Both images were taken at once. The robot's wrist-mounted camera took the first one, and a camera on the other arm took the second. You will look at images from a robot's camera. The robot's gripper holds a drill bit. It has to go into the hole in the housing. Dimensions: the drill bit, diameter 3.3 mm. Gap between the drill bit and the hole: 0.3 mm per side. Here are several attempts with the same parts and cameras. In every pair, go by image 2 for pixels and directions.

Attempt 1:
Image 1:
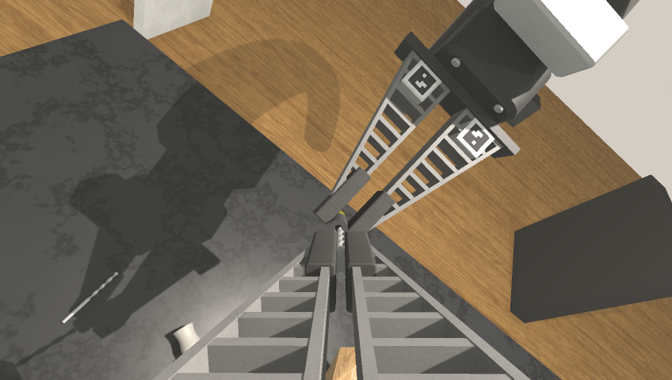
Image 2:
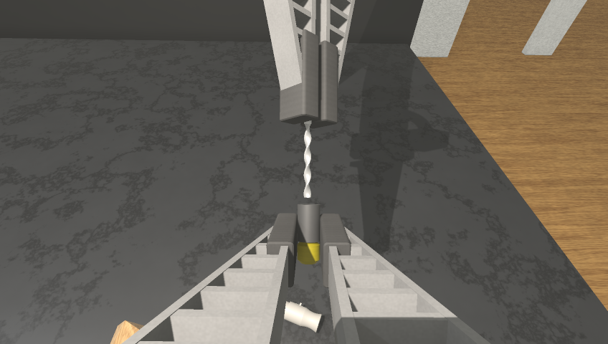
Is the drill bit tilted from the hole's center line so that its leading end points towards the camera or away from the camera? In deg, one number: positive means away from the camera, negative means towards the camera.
0
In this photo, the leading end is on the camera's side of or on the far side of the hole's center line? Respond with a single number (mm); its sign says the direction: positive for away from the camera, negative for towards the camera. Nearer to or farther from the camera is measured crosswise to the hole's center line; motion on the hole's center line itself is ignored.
-1
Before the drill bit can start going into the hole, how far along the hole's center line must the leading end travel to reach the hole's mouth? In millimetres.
3 mm

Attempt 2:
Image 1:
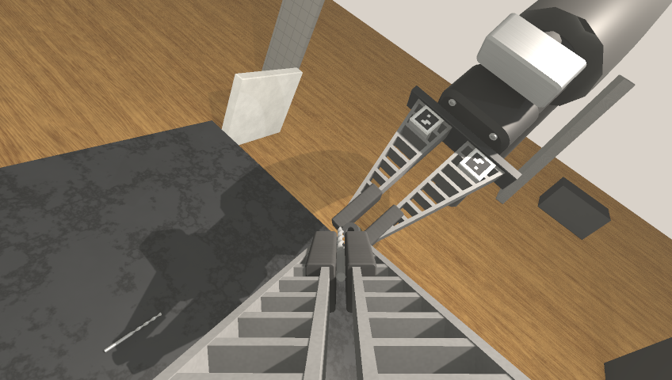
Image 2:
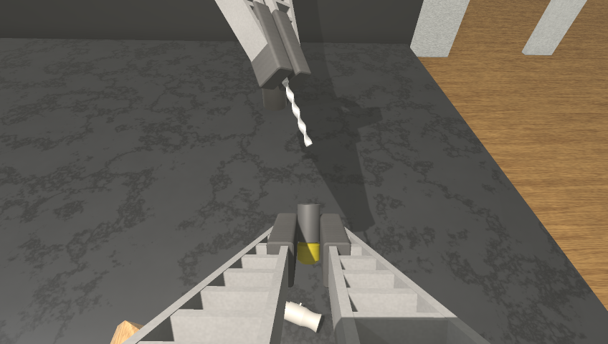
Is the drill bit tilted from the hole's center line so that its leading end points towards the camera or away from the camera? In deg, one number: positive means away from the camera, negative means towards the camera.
-7
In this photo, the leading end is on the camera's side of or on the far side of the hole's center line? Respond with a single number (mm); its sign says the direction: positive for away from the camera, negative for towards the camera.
+2
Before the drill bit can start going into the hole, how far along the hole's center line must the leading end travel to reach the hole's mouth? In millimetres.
27 mm
